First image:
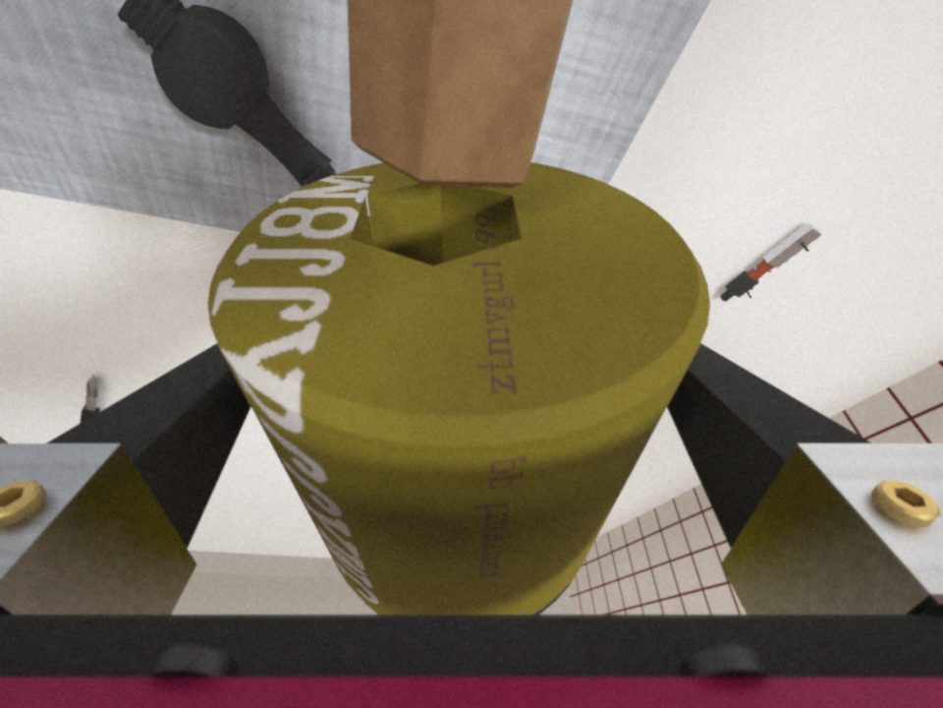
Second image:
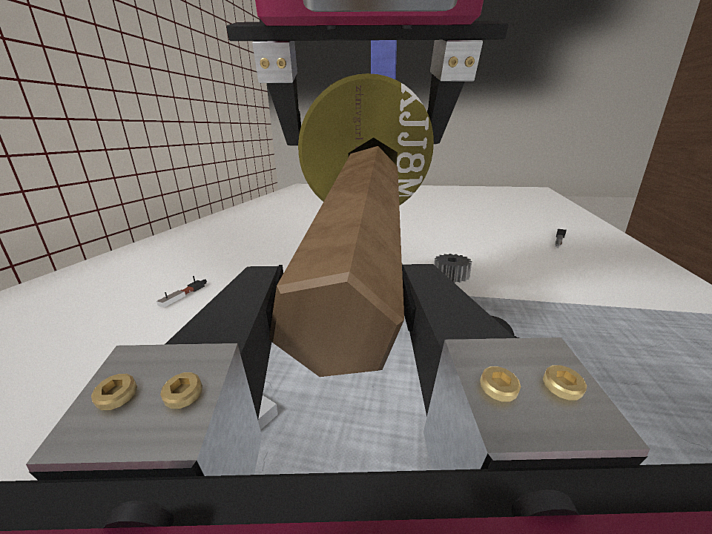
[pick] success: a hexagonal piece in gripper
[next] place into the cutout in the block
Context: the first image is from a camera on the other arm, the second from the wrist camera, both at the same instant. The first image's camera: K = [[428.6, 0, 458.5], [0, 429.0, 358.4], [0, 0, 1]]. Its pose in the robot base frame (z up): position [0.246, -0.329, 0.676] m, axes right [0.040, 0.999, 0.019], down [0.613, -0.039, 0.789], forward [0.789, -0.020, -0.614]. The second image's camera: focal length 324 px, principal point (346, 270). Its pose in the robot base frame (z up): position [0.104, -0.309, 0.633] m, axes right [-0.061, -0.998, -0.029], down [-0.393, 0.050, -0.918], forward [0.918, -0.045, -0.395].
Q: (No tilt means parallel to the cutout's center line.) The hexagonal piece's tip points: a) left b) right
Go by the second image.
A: b

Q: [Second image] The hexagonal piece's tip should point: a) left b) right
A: a

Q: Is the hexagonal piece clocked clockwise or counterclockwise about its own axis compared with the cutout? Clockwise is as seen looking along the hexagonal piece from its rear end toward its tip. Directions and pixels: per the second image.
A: Clockwise

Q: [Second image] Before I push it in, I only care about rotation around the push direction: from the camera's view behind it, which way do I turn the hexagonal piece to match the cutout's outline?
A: Counterclockwise

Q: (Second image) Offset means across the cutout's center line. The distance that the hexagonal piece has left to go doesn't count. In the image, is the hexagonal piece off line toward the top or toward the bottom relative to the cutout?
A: Toward the bottom

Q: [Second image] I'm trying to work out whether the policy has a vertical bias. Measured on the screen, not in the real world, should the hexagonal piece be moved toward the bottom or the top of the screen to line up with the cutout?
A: Top

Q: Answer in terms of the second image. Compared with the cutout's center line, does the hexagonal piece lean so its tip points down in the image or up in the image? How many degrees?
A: 0°
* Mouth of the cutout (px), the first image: (437, 215)
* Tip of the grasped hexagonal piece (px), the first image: (447, 154)
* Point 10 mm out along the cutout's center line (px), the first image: (434, 151)
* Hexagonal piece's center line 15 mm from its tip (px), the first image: (463, 32)
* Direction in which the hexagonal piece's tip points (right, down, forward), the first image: [-0.15, 0.71, 0.69]
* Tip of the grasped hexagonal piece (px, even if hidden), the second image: (370, 173)
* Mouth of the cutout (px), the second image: (372, 167)
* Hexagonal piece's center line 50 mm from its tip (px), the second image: (362, 206)
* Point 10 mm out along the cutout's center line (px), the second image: (374, 171)
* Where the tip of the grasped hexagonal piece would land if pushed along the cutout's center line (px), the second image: (369, 169)
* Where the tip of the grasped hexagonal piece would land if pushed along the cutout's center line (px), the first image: (448, 212)

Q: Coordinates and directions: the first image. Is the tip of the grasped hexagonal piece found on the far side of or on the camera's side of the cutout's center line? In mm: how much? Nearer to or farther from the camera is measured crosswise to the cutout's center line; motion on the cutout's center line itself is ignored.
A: Far side, 1.0 mm

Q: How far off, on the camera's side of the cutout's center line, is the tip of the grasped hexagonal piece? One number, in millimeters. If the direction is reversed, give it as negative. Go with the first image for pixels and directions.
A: -1.0
